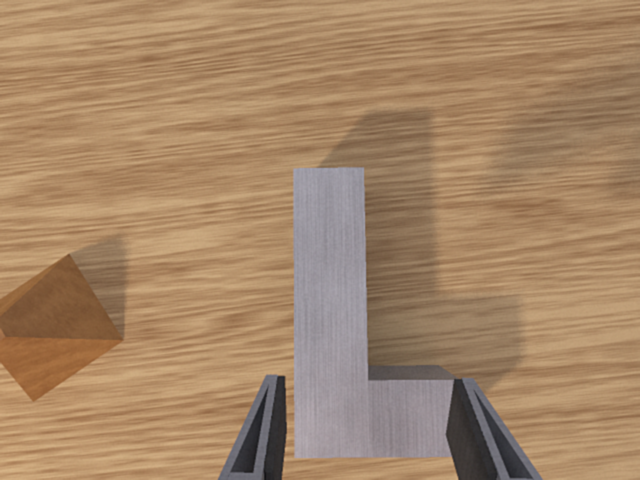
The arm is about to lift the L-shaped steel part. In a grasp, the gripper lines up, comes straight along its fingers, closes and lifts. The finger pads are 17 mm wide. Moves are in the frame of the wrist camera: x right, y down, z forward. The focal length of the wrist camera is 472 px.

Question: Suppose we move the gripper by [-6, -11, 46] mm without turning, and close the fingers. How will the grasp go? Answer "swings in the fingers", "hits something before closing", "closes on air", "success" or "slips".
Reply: success

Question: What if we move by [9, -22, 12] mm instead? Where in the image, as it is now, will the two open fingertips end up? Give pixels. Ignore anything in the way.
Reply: [323, 304] and [469, 306]

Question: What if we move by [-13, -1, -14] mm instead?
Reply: [218, 420] and [404, 424]

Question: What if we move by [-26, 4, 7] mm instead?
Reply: [182, 410] and [334, 413]

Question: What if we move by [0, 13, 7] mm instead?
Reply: [288, 446] and [441, 449]

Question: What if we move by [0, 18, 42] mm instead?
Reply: [296, 414] and [414, 416]

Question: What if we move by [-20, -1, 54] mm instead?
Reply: [240, 347] and [350, 349]
